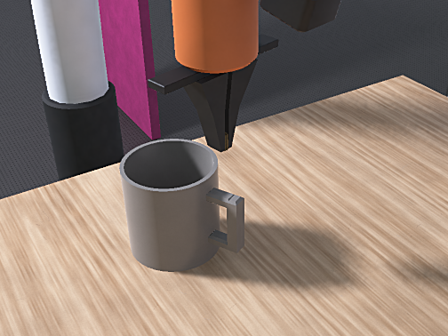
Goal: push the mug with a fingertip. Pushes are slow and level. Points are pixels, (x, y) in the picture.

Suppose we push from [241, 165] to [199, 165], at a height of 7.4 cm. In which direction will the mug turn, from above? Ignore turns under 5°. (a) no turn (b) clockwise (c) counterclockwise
c
